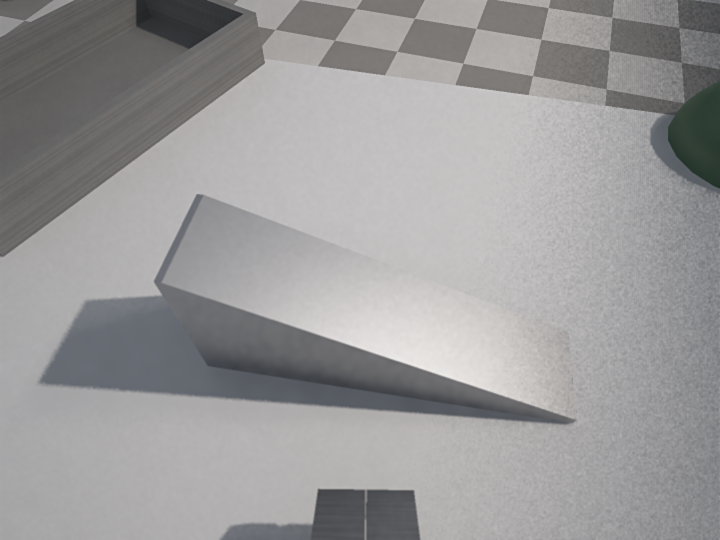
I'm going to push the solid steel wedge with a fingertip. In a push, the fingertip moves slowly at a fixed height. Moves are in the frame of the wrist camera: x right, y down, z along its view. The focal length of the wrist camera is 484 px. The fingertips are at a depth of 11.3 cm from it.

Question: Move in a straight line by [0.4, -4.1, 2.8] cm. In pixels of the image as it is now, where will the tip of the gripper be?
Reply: [379, 325]

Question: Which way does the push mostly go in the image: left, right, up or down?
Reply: up

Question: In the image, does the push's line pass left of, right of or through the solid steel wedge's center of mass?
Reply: Right of it

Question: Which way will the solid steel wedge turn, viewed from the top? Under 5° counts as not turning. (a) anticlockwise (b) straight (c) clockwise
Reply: a
